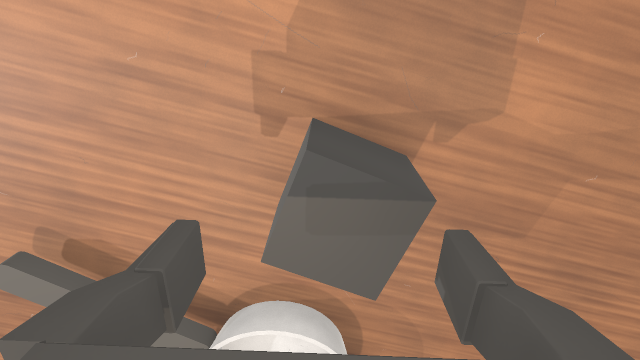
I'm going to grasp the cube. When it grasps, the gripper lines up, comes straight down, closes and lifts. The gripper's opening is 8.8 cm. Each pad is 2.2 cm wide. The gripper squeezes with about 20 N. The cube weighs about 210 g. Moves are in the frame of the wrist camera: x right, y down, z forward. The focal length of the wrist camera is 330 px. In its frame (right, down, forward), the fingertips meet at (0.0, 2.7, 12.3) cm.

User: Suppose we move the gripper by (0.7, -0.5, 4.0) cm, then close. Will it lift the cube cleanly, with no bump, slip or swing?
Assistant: Yes

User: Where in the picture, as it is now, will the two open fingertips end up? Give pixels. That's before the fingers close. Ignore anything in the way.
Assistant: (246, 221) and (424, 227)

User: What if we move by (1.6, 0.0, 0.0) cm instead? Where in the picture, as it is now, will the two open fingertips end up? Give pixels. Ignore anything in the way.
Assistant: (247, 248) and (483, 257)

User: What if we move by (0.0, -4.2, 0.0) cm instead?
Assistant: (203, 135) and (439, 143)

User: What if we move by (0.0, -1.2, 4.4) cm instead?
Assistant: (234, 207) and (407, 213)

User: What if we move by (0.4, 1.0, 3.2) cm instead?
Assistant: (236, 255) and (423, 262)

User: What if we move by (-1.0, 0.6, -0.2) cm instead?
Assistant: (173, 265) and (413, 274)

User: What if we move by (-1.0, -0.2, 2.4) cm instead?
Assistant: (199, 233) and (397, 240)

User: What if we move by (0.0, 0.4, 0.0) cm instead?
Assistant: (203, 258) and (439, 267)

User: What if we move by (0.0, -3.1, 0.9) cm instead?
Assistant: (211, 166) and (430, 174)
